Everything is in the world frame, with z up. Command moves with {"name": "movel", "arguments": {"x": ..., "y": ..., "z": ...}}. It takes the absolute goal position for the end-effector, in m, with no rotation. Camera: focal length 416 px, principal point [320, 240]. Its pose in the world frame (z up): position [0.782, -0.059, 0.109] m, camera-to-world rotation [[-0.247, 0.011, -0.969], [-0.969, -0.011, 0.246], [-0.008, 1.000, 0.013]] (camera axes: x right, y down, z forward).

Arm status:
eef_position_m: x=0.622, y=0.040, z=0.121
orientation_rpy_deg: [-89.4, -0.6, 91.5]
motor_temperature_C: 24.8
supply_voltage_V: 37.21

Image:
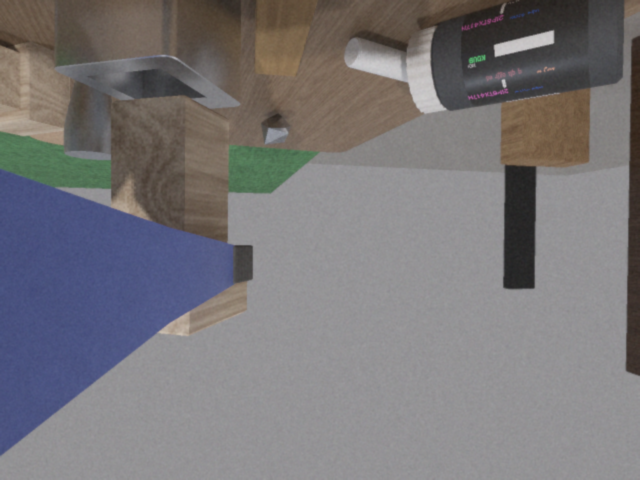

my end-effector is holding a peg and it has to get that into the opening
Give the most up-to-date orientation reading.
[-89.4, -0.6, 91.5]
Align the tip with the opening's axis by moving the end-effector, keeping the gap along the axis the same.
{"name": "movel", "arguments": {"x": 0.623, "y": 0.050, "z": 0.121}}
